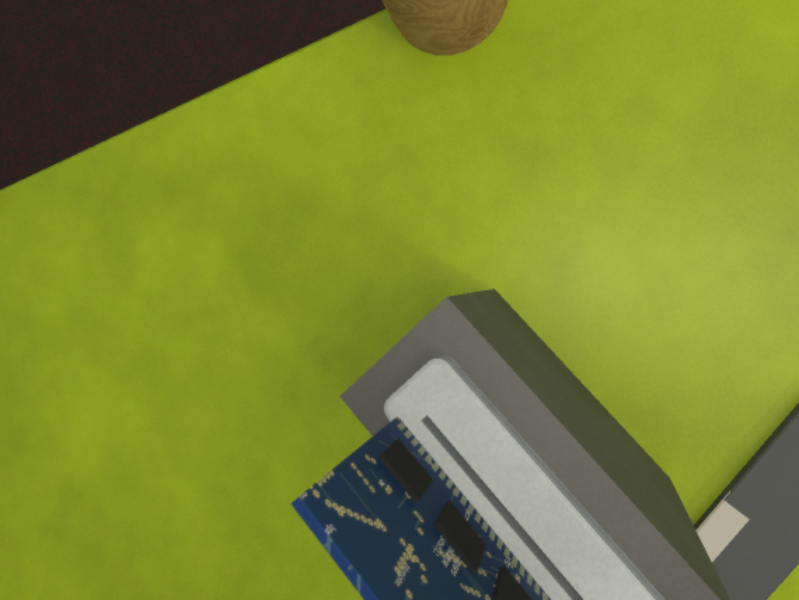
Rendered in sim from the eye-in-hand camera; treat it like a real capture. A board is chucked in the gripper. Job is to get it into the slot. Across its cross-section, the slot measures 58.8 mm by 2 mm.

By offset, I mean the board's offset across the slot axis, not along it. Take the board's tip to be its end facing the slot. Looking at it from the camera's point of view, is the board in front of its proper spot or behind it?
front
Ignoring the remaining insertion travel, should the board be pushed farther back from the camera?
Yes.
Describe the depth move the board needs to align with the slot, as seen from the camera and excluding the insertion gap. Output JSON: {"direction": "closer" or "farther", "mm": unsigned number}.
{"direction": "farther", "mm": 3}
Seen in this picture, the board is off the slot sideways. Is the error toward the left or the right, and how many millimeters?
Toward the left, 3 mm
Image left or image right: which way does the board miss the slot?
Image left
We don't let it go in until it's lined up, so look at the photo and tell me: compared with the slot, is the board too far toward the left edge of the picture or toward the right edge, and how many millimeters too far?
Toward the left edge, 3 mm
